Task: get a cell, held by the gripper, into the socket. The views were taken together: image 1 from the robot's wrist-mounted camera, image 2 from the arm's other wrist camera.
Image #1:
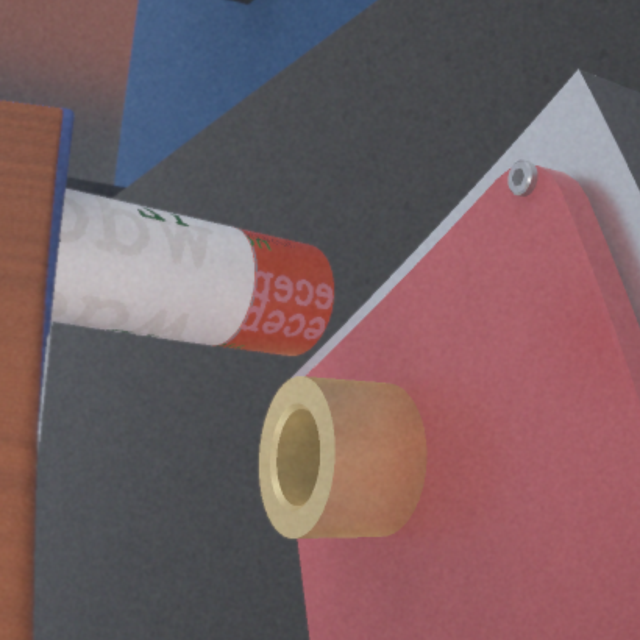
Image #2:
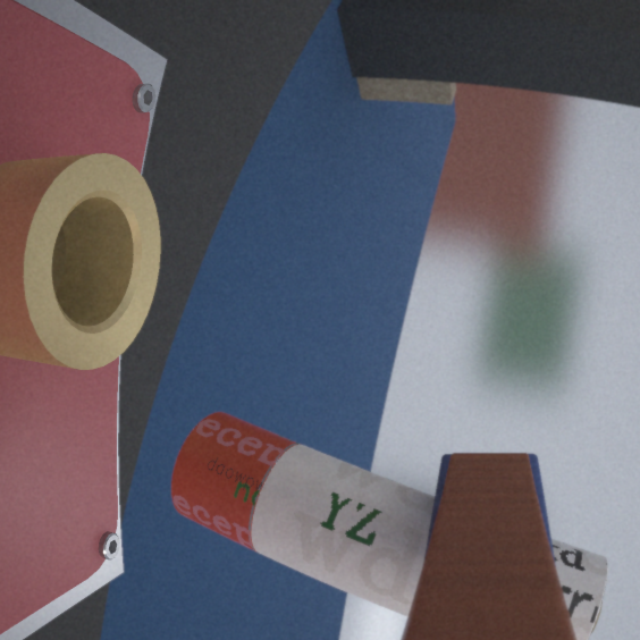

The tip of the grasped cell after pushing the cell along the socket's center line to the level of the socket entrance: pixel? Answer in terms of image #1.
(362, 308)
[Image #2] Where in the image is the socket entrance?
(100, 261)
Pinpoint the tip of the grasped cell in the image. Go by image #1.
(299, 300)
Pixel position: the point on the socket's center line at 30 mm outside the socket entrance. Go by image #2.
(280, 275)
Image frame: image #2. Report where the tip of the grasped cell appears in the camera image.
(203, 463)
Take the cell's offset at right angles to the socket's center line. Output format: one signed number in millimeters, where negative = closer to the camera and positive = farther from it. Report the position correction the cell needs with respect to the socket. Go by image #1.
20
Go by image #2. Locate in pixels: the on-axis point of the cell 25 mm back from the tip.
(336, 522)
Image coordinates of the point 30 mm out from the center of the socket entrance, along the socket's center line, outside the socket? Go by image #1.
(141, 448)
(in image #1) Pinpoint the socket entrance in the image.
(293, 457)
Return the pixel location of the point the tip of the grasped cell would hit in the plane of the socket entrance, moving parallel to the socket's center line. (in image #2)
(145, 450)
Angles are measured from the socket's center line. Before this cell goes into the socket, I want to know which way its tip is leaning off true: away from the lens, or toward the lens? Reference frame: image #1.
Away from the lens
